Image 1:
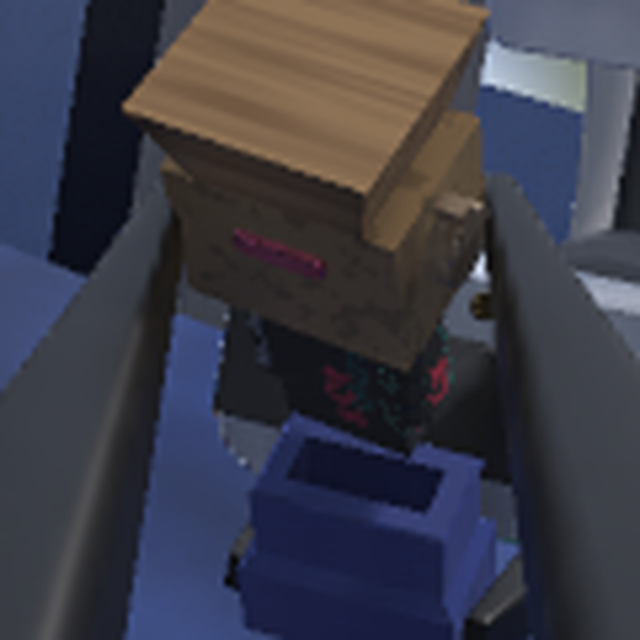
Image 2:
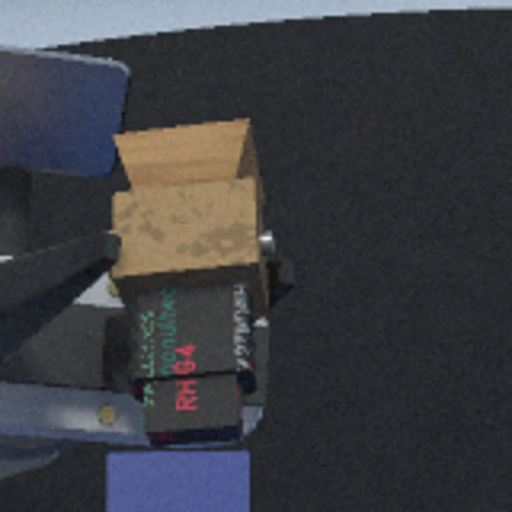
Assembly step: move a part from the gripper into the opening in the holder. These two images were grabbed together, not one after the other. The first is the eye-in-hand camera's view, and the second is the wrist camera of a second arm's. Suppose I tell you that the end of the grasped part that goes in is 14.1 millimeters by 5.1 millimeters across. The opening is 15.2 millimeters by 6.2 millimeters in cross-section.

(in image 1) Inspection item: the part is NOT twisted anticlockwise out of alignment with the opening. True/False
True
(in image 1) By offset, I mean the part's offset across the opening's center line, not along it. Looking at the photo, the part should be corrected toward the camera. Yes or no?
Yes
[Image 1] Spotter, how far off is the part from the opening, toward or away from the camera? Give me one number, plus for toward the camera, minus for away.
-6 mm
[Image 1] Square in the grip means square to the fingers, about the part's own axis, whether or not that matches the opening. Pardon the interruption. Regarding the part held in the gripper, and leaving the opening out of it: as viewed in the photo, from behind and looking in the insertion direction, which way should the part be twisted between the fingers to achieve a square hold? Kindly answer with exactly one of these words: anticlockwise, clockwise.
anticlockwise
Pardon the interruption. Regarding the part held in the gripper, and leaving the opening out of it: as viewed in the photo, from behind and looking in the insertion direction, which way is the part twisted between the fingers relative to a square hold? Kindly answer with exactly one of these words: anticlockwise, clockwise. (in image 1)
clockwise
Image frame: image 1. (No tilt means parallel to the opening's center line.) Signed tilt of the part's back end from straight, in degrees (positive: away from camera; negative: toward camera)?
-8°
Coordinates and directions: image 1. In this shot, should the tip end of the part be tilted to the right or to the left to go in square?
It should be tilted to the left.
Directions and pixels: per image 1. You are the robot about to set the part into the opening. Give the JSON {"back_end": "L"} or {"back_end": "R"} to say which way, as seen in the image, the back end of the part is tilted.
{"back_end": "L"}
